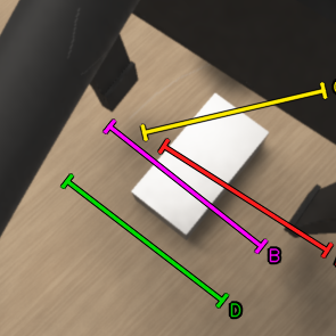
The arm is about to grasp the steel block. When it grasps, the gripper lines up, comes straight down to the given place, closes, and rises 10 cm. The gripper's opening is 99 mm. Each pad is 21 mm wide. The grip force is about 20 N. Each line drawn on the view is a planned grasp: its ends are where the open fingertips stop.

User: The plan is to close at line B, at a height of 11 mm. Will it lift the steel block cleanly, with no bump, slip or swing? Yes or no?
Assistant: Yes
